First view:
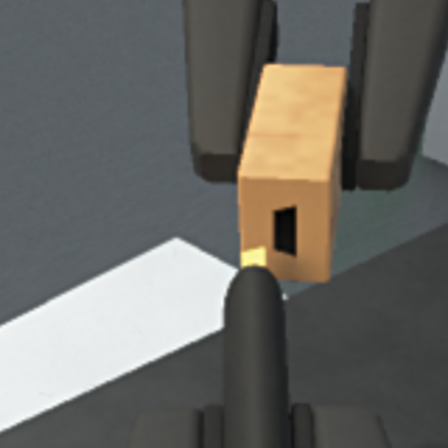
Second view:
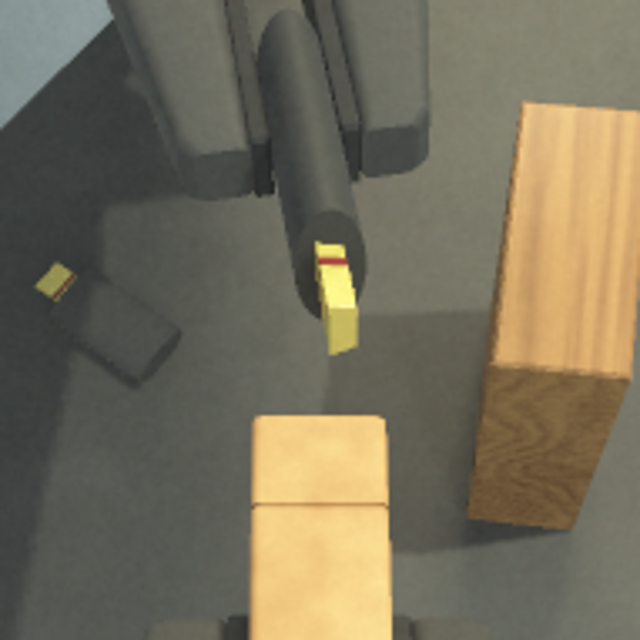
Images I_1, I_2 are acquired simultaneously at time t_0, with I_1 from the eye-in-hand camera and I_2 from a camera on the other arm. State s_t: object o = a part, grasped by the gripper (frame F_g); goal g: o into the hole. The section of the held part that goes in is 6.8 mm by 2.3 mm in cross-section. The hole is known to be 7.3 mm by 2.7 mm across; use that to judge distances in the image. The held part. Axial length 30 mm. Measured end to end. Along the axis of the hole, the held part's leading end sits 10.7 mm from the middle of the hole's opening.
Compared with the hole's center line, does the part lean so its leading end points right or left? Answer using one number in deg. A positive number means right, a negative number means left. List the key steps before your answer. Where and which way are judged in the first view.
Leading end at (252, 270)
20 mm back along its center line: (256, 418)
If it were straight, that would be at (224, 405)
The difference has a component of 33.9 px right
At about 10.79 px/mm, that's 33.9 / 10.79 = 3.1 mm
Its rear end leans asin(3.1 / 20) = 9° that way, so its leading end points left
Answer: -9
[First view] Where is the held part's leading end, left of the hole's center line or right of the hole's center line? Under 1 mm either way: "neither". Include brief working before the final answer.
Leading end at (252, 270), hole at (284, 231)
Gap along the axis ≈ 10.7 mm
Pushed straight in, it lands at (265, 209)
Its miss has a component of 23.4 px left
Scale that way ≈ 8.97 px/mm
Offset = 23.4 / 8.97 = 2.6 mm
Answer: Left
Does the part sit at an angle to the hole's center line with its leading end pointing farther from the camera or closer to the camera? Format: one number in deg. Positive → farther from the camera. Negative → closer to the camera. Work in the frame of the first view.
-3
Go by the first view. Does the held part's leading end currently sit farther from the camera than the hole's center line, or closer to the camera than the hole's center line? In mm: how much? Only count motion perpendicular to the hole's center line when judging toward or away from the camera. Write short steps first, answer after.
The first view: leading end at (252, 270), hole at (284, 231)
The second view: leading end at (343, 329), hole at (317, 460)
Let g be the gap along the axis, d the offset away from the first view's camera, and s the offset to the right in the first view
s ≈ -2.6 mm
In the first view it looks 4.6 mm out along the axis: 0.61 g + 0.79 d + 0.01 s = 4.6
In the second view it looks 10.7 mm out along the axis: 0.88 g - 0.47 d - 0.07 s = 10.7
Solving: g = 10.7 mm, d = -2.4 mm
Answer: Closer, 2.4 mm
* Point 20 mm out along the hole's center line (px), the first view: (262, 351)
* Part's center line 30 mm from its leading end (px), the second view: (290, 75)
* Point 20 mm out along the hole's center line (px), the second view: (315, 257)
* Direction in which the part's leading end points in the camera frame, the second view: [0.14, 0.87, -0.48]
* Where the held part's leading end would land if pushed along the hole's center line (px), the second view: (345, 443)
